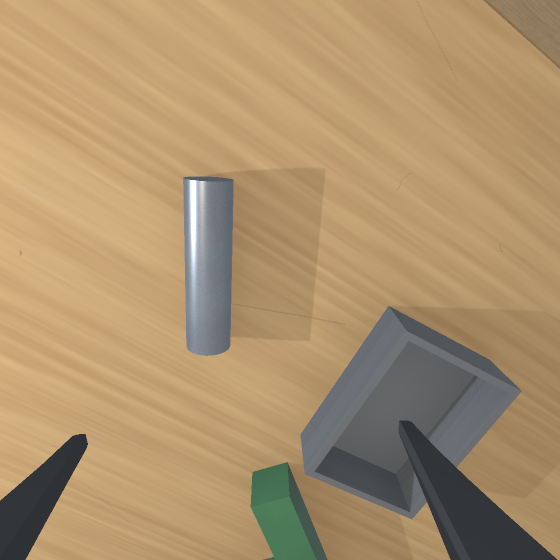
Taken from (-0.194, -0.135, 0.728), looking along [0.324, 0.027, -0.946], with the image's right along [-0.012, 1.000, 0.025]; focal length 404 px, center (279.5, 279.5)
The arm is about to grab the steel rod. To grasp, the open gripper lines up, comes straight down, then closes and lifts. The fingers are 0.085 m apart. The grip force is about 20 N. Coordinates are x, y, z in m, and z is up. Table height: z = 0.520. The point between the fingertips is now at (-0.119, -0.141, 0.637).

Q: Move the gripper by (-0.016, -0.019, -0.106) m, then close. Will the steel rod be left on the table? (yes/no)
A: no

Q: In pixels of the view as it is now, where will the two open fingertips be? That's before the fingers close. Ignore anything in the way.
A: (133, 266) and (301, 260)

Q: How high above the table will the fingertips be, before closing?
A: 0.012 m

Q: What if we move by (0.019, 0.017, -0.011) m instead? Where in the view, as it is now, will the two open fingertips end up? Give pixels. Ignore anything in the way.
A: (165, 464) and (435, 453)

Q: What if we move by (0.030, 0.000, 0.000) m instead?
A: (101, 522) and (387, 509)

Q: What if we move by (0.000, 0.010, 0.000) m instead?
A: (122, 438) and (433, 425)

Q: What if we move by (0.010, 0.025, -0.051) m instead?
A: (208, 370) and (420, 362)
